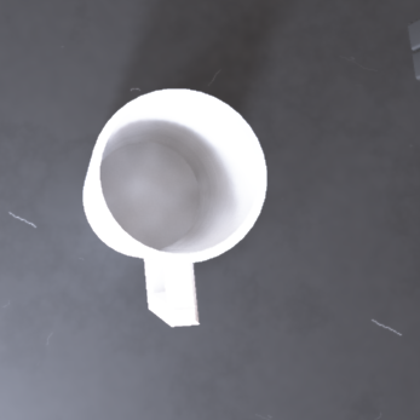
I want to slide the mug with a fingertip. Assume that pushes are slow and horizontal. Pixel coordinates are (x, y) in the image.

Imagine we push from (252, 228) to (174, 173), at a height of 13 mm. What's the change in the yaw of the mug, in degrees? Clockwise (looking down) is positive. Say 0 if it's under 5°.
-32
